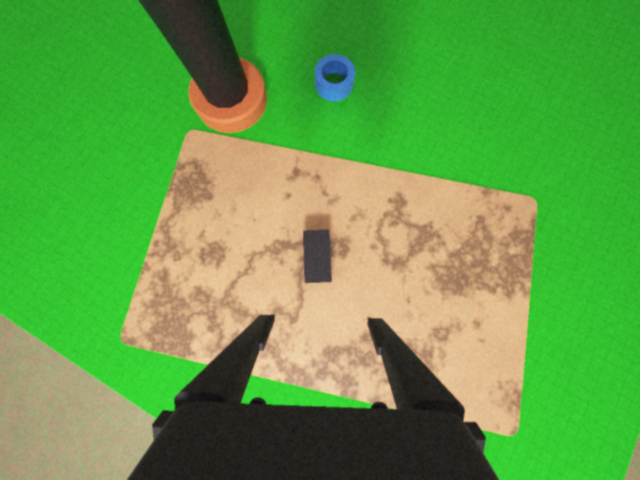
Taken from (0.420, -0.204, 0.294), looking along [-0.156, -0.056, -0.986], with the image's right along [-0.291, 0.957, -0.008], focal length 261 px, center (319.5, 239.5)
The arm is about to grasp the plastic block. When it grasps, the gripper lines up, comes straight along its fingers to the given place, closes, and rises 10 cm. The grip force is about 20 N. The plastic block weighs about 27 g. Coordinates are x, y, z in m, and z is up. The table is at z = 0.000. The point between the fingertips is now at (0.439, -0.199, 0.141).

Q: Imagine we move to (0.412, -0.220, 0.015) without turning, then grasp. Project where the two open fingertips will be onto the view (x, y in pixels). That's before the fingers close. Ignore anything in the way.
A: (284, 271) and (333, 272)

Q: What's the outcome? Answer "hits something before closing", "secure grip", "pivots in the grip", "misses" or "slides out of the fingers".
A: secure grip
